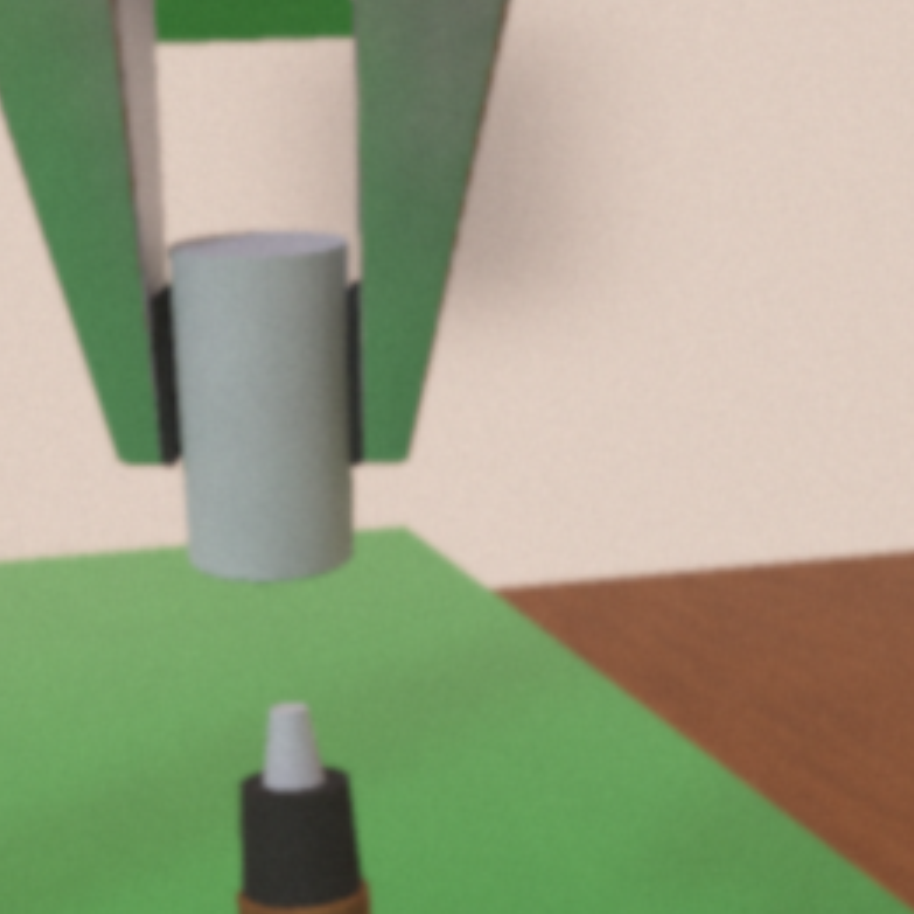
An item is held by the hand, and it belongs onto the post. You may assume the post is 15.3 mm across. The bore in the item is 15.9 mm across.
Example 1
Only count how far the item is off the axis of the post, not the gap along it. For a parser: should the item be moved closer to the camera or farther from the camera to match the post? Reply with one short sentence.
It should be moved farther from the camera.
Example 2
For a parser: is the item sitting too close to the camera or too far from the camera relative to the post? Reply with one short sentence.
It is too close to the camera.
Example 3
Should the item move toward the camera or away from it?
away
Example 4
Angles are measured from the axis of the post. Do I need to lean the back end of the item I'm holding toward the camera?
No.
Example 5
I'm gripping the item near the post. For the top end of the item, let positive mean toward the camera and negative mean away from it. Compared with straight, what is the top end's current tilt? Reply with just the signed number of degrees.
11
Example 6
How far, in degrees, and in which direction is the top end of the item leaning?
2° to the right
